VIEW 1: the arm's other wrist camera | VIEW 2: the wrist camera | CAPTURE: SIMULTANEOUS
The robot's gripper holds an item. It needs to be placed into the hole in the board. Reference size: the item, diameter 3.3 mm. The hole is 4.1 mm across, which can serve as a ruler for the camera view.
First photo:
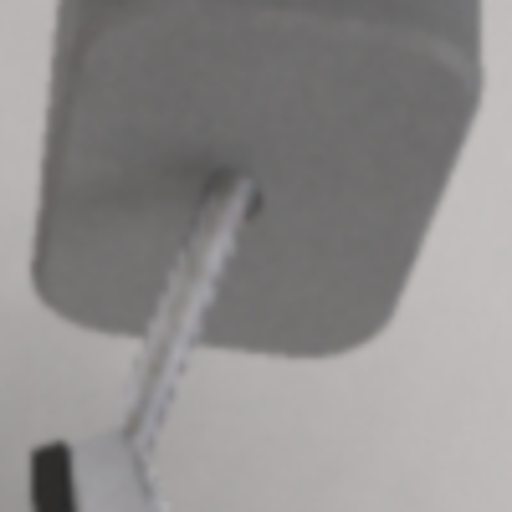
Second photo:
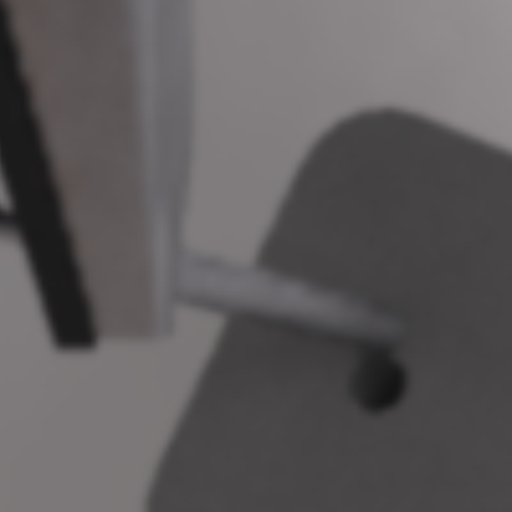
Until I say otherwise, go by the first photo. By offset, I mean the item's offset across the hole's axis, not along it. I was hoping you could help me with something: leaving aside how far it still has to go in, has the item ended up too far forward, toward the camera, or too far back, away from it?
forward
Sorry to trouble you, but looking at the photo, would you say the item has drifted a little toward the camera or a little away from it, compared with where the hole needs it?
toward
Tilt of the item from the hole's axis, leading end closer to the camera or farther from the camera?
closer
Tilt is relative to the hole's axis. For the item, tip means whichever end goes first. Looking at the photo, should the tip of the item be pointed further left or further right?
It should be pointed further left.
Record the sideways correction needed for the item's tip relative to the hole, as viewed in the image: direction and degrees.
Left, 18°
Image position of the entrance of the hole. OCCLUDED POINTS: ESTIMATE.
[232, 203]
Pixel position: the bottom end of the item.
[235, 178]
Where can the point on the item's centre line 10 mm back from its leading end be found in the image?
[183, 306]
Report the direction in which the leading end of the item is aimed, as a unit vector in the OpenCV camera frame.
[0.36, -0.90, 0.26]
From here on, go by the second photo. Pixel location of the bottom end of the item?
[391, 331]
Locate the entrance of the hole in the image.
[377, 382]
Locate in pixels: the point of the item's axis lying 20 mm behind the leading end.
[178, 274]
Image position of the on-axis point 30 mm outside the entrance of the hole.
[193, 218]
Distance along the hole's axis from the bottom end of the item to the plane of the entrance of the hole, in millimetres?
0.6 mm
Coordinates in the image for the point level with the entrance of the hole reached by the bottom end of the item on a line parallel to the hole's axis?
[394, 334]
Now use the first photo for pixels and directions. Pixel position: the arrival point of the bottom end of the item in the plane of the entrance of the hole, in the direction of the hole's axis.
[235, 170]
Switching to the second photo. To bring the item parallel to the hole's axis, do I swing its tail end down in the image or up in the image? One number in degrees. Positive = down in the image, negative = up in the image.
-6
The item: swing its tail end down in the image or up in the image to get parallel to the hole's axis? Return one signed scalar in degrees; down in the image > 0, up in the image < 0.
-6
